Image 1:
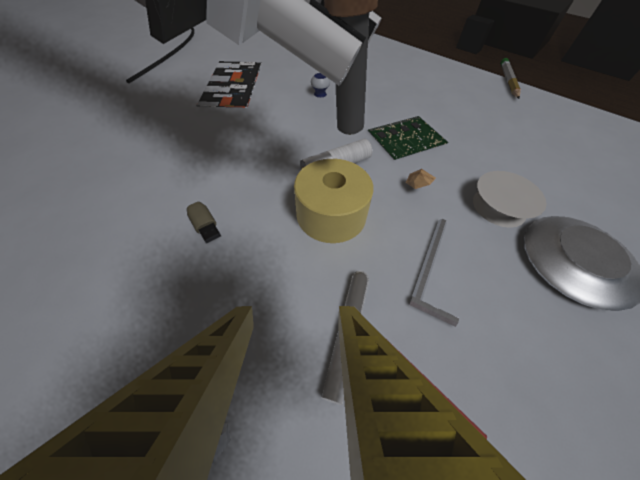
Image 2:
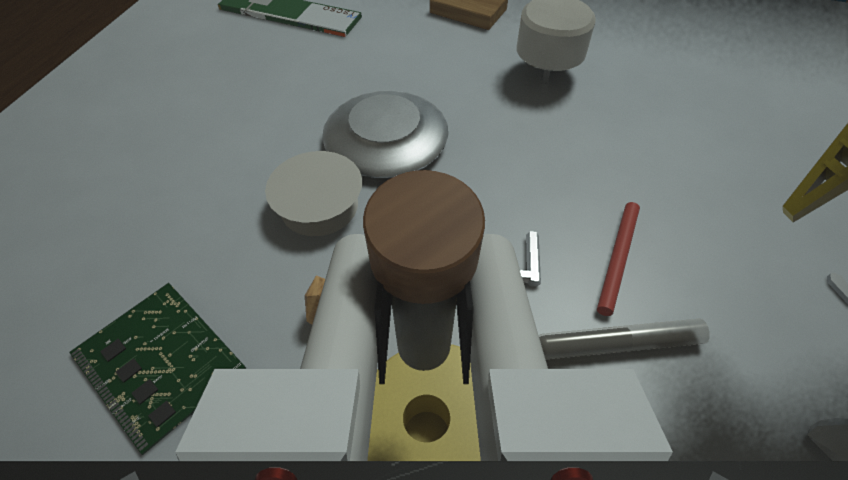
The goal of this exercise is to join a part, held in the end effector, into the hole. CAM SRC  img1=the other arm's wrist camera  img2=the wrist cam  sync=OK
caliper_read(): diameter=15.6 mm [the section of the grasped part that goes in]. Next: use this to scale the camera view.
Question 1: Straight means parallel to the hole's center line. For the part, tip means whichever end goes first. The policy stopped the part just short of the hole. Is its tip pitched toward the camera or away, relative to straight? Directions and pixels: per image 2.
Its tip is pitched away from the camera.
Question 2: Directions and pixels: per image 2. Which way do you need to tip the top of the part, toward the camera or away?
away
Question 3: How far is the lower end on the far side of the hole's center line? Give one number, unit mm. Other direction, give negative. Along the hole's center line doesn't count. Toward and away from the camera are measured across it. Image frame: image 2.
7.2
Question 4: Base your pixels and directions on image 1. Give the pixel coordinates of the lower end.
(350, 128)
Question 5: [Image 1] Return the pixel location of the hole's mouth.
(334, 180)
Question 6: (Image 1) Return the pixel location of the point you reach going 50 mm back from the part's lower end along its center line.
(350, 26)
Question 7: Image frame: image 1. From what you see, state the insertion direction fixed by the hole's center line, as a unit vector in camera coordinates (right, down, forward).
[-0.02, 0.58, 0.81]
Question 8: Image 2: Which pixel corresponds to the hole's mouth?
(426, 417)
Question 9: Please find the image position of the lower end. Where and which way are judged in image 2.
(424, 346)
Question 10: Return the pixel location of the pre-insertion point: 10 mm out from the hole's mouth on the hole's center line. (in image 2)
(426, 408)
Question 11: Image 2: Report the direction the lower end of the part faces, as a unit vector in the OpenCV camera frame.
[0.00, 0.51, 0.86]
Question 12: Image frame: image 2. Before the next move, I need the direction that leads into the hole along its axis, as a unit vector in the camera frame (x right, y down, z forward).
[0.01, 0.59, 0.80]
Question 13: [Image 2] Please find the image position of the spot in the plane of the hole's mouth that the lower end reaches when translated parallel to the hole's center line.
(425, 397)
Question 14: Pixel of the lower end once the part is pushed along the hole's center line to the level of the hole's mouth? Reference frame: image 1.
(343, 182)
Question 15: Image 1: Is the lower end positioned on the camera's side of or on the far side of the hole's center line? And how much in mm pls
Camera's side, 1.5 mm
